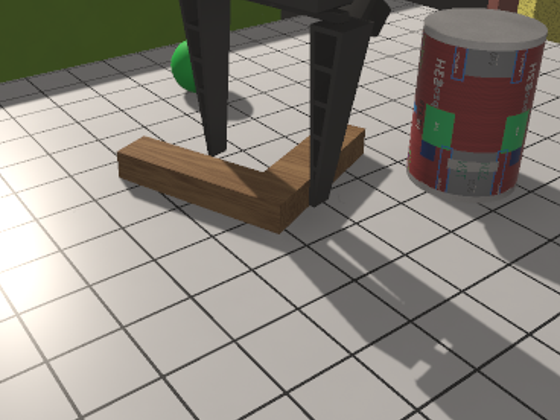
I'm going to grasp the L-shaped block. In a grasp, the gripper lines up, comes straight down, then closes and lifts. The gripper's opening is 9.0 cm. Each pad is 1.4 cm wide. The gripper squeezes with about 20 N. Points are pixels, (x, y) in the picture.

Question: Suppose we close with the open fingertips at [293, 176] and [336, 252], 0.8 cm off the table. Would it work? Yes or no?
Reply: No
